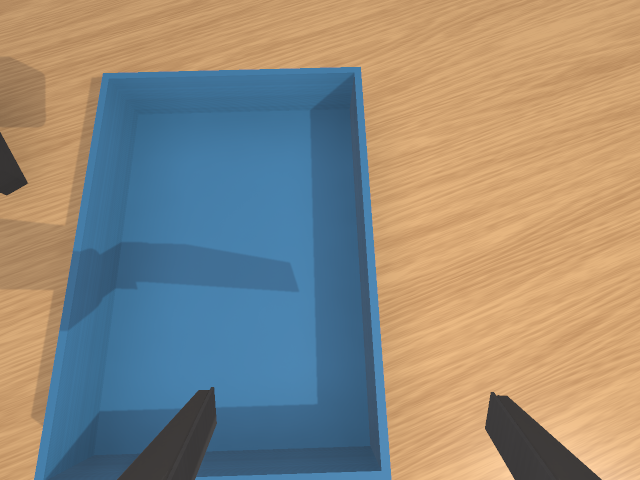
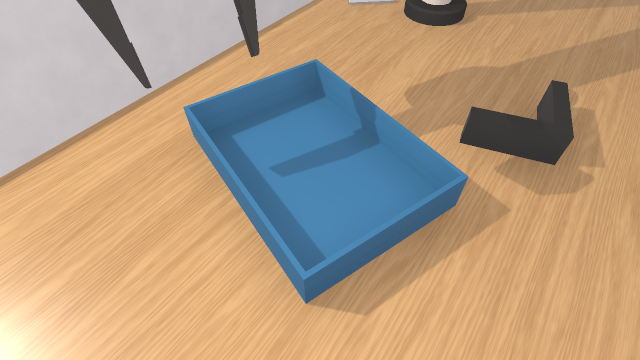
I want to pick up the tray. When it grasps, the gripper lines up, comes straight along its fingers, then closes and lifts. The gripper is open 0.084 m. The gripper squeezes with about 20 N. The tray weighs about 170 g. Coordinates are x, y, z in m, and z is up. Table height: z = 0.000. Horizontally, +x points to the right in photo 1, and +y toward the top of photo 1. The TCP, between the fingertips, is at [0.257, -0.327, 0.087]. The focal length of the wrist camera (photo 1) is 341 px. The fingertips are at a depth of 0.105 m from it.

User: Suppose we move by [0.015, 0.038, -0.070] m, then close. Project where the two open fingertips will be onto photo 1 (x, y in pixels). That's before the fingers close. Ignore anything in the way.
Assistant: [286, 302] and [443, 305]

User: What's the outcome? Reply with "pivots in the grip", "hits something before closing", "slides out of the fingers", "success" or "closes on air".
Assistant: success

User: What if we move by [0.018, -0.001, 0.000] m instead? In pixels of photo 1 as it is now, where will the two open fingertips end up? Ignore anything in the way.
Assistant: [272, 408] and [545, 413]

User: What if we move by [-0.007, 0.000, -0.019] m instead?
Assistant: [210, 394] and [442, 399]
